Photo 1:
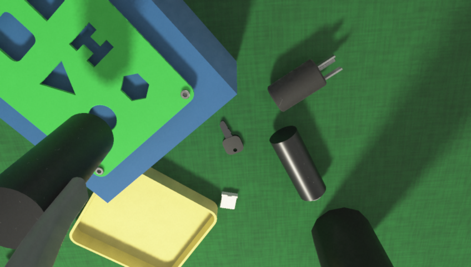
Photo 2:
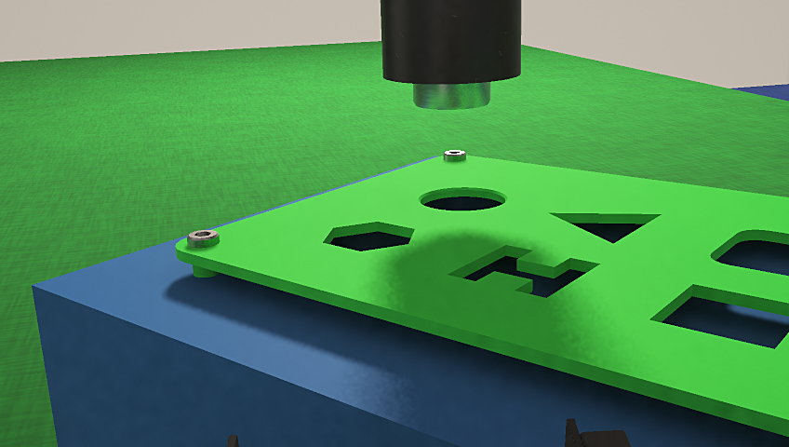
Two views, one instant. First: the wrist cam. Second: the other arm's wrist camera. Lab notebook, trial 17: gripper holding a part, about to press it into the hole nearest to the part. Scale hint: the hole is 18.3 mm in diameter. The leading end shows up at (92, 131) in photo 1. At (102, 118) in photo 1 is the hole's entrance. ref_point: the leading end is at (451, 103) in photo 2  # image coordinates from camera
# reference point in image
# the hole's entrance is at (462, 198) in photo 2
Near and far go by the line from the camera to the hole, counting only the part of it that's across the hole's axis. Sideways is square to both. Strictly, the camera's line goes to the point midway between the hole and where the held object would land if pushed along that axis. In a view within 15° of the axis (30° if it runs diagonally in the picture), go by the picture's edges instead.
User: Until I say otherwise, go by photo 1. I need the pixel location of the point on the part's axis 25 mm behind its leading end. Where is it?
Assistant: (73, 151)

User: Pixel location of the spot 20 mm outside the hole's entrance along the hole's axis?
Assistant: (89, 131)

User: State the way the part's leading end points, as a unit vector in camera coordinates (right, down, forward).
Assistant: [0.00, -0.41, 0.91]

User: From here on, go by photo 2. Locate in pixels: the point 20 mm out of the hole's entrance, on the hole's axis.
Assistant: (461, 106)

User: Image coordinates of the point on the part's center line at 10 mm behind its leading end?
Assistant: (451, 55)

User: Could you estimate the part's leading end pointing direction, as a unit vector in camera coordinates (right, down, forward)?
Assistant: [0.03, 0.96, 0.29]

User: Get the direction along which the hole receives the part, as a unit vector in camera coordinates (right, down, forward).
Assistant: [0.03, 0.96, 0.29]

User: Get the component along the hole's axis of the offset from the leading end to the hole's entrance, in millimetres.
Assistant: 20.6 mm

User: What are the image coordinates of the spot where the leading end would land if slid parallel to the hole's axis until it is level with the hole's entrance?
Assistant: (453, 199)

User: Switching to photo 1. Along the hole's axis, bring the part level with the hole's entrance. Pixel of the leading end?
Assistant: (105, 118)

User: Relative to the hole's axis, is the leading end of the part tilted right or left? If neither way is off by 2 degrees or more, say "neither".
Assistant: neither

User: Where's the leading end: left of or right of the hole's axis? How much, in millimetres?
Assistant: Right, 1.5 mm

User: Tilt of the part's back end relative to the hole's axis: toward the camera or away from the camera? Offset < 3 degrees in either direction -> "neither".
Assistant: neither
